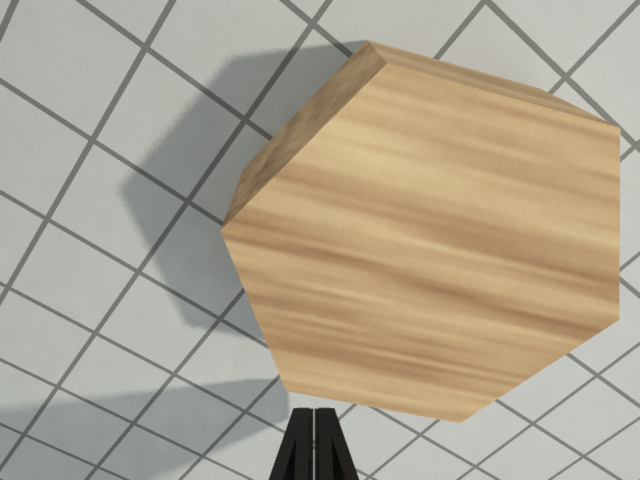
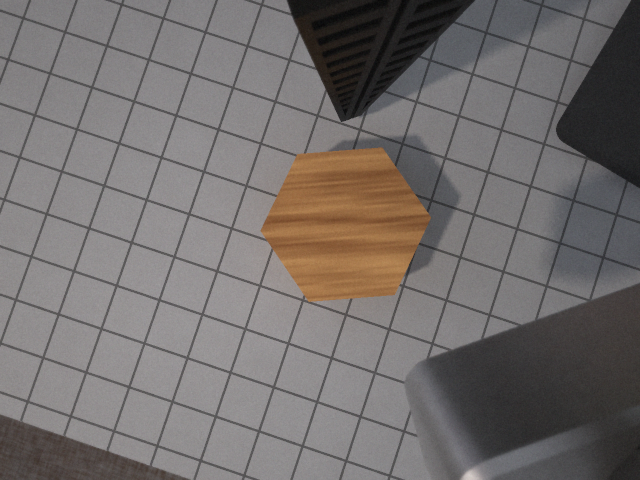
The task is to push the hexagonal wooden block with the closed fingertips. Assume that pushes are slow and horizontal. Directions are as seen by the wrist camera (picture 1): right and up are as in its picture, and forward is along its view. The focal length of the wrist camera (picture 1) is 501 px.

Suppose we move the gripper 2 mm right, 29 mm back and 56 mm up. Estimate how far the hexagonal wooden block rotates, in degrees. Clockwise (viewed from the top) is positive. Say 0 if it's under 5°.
32

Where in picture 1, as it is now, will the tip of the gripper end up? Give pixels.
(320, 215)

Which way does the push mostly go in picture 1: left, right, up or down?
up

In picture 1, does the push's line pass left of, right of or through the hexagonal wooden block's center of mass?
Left of it

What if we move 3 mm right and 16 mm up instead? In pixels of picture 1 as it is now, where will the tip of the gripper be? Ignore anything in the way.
(323, 368)

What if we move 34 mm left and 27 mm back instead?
(154, 477)
